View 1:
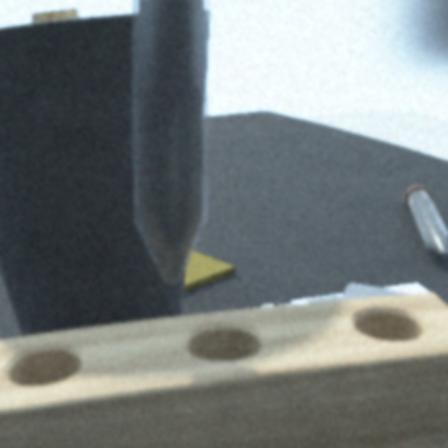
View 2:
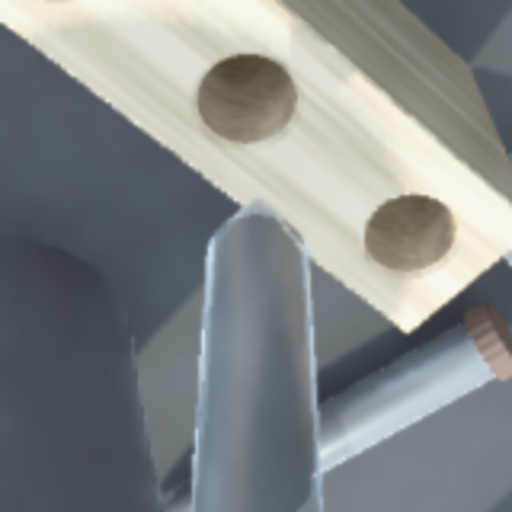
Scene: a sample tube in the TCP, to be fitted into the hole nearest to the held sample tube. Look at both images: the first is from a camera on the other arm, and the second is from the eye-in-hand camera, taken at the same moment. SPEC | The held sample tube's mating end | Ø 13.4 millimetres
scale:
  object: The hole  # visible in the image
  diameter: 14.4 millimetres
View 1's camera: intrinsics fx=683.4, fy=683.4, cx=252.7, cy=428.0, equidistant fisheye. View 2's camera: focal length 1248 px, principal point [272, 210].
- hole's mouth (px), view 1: [223, 340]
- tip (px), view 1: [172, 280]
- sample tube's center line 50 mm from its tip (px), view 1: [170, 16]
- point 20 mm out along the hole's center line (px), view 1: [221, 243]
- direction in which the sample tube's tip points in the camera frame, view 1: [-0.03, 0.84, 0.54]
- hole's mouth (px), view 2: [247, 102]
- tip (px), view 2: [258, 208]
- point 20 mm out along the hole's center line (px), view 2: [253, 174]
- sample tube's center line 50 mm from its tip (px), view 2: [257, 460]
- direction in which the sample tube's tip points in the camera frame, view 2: [-0.01, -0.54, 0.84]
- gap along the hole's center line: 10.6 mm
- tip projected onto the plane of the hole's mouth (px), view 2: [254, 169]
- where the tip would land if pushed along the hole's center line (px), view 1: [175, 329]
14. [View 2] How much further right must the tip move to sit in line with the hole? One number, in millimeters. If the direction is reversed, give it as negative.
-0.2
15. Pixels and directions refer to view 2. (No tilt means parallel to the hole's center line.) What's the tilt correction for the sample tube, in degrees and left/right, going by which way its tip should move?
3.0° left
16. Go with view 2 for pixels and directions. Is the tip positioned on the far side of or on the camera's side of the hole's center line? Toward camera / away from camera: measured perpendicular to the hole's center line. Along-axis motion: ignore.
far side
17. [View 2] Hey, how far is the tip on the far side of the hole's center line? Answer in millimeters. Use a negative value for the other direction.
11.2
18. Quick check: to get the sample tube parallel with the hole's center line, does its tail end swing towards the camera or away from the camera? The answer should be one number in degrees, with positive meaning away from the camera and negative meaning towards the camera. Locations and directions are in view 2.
0.3
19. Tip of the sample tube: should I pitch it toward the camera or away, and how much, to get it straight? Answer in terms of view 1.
Away, 2.3°
